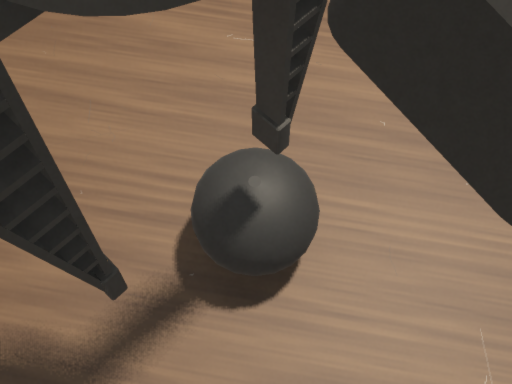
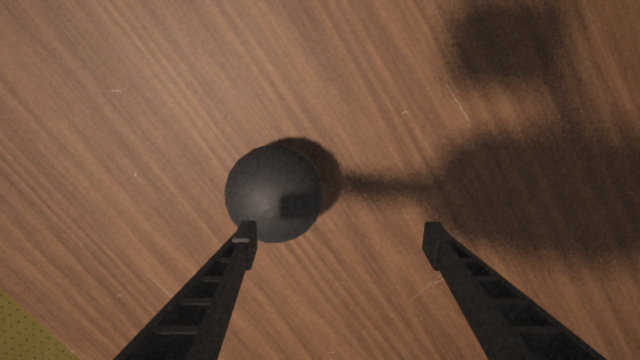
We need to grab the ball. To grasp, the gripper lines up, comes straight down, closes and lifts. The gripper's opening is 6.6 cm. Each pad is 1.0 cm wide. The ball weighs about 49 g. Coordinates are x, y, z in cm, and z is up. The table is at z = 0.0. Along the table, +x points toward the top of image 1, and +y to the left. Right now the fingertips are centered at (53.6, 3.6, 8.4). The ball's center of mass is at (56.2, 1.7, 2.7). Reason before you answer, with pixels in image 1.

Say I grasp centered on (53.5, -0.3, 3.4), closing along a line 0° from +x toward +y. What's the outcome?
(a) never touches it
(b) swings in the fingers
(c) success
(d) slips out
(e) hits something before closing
Open fingertips: (302, 191) and (309, 349)
Their height above the table: 3.4 cm
Way in: a finger hits the ball at (290, 172).
Answer: e
